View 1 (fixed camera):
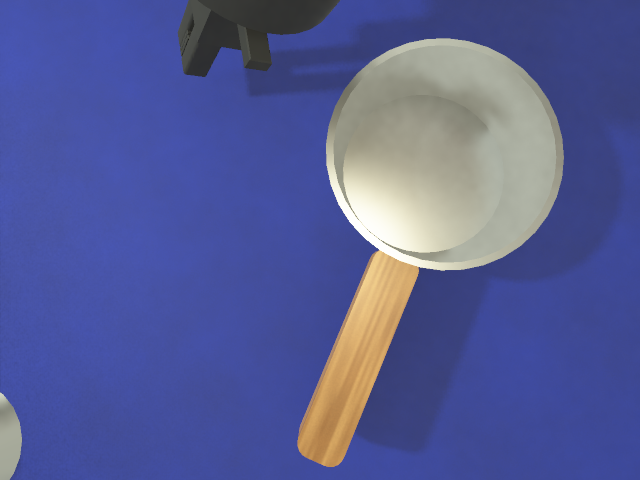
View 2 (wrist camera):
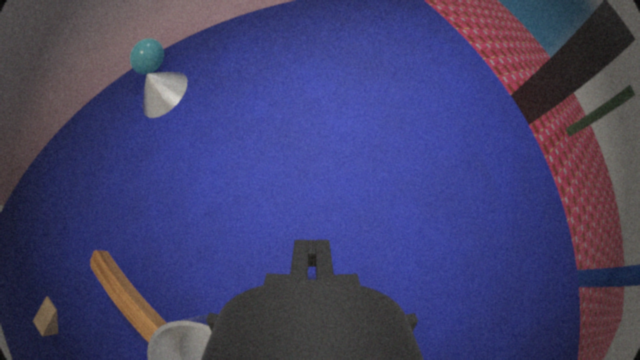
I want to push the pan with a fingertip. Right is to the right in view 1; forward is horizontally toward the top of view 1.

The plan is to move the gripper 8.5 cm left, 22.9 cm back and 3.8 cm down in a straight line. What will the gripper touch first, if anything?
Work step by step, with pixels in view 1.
Path of the gripper's tip: [191, 54] to [54, 474]
Height above the table: 2.3 cm to -1.5 cm
After 13.3 cm, a finger hits the table at [125, 284].
Answer: The table
